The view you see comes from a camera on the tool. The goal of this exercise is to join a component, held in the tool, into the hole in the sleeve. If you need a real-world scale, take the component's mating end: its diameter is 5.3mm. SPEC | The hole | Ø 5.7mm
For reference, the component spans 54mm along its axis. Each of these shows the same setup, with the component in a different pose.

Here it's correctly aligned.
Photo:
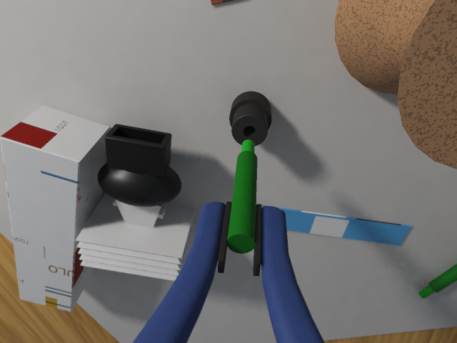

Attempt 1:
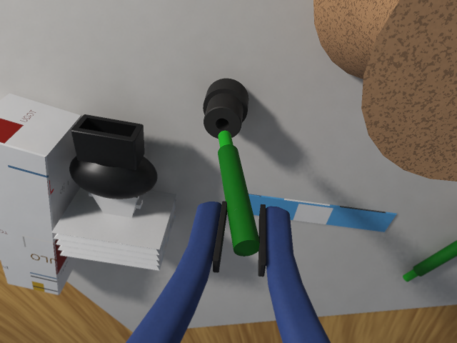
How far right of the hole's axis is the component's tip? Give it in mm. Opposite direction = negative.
1.8

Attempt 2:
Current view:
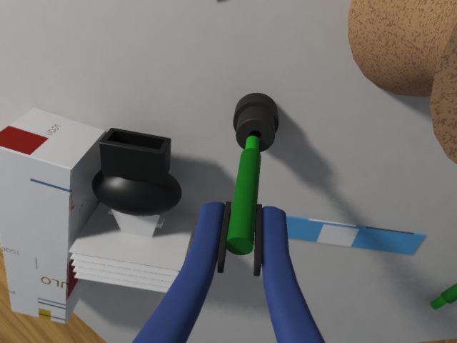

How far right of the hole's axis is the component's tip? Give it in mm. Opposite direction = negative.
-0.9

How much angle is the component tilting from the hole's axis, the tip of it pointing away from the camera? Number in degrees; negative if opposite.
-3.2

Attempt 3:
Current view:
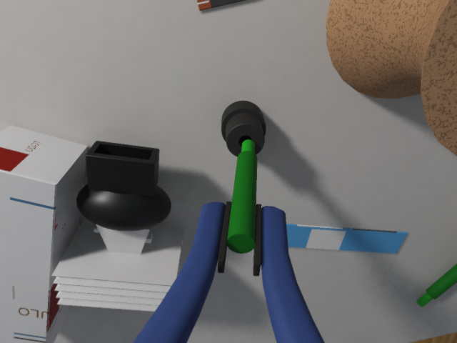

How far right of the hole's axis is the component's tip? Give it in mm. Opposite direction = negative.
1.0

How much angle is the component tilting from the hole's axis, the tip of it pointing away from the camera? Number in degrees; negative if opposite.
-3.0

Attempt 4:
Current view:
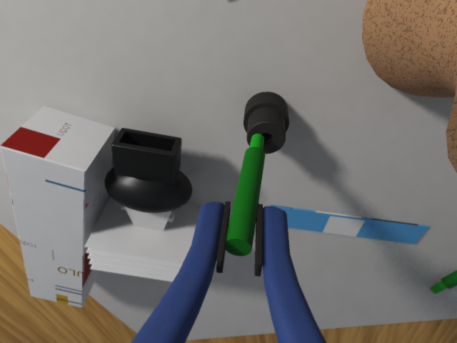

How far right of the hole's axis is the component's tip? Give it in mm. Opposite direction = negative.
-3.3

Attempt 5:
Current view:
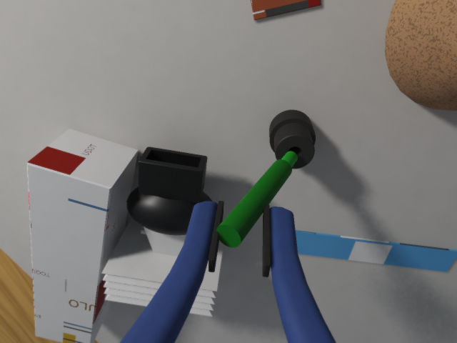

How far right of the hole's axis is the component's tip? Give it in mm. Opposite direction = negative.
-1.6

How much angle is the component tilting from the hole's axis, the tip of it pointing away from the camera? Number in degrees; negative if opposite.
7.5
